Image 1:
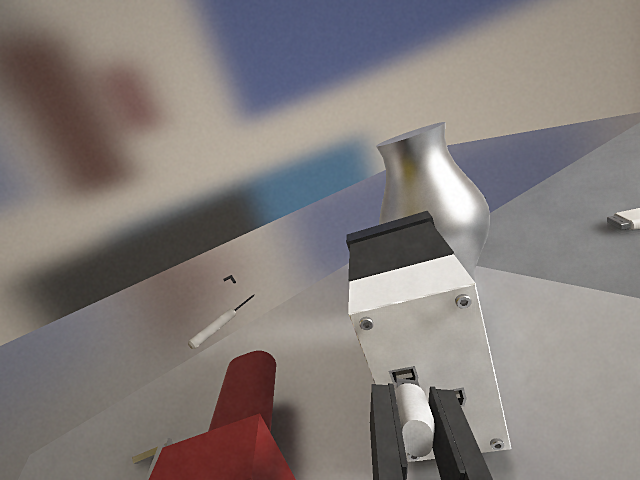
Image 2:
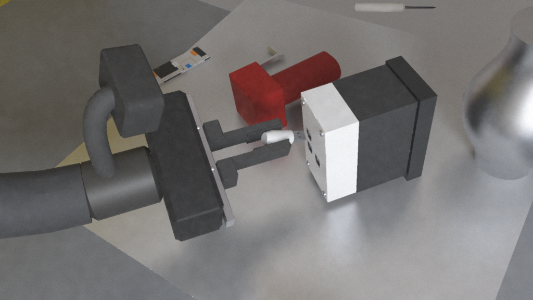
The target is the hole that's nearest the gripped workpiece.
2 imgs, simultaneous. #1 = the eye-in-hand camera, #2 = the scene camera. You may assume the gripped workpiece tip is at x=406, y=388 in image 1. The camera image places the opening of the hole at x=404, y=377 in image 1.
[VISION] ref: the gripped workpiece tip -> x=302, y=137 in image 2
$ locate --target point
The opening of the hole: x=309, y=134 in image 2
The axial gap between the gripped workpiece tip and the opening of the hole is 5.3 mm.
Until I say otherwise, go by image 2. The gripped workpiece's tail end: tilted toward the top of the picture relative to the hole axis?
Yes

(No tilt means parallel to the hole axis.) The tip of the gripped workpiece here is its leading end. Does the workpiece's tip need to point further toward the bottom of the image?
No

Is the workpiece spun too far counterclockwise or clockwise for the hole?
Clockwise

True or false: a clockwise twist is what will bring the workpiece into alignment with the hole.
False

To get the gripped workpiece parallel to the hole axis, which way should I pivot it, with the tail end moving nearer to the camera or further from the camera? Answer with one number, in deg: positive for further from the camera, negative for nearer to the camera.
21

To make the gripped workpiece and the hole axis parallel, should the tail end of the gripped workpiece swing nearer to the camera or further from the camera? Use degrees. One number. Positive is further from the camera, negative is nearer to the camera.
21
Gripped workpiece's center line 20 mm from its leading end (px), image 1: x=411, y=412
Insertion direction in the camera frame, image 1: [0.11, -0.35, 0.93]
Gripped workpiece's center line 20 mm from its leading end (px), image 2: x=281, y=137
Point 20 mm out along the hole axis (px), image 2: x=285, y=142
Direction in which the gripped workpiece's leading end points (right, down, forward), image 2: [0.88, -0.04, 0.47]
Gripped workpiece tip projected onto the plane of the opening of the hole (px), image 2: x=309, y=135
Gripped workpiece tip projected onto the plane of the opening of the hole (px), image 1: x=404, y=378
